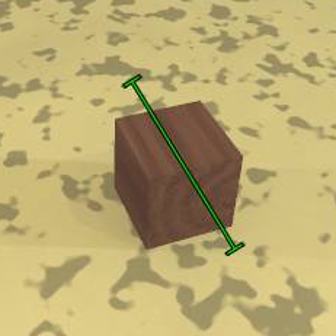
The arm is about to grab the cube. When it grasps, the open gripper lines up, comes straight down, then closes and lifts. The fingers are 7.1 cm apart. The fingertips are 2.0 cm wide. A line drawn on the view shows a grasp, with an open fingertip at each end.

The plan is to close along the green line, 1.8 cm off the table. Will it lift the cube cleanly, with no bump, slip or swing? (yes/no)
yes
